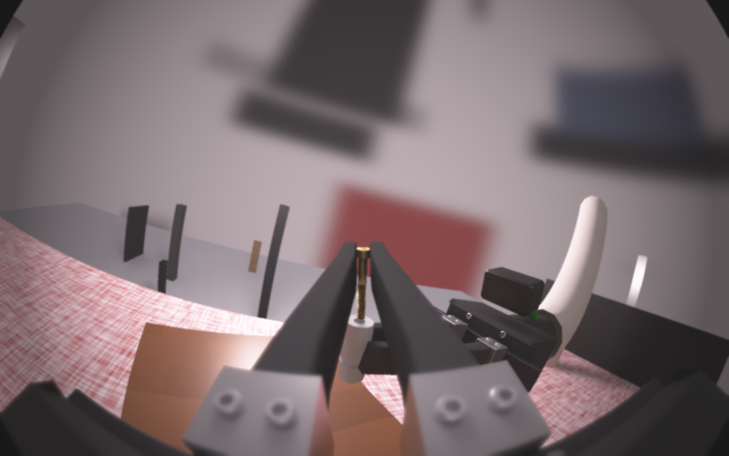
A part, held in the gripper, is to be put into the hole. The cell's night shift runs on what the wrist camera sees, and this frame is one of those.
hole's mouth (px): [359, 321]
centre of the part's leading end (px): [360, 318]
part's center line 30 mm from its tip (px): [363, 254]
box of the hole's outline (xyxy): [354, 318, 365, 323]
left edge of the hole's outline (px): [354, 320]
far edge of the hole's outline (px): [360, 318]
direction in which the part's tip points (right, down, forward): [-0.04, 1.00, 0.09]
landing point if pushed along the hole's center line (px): [360, 322]
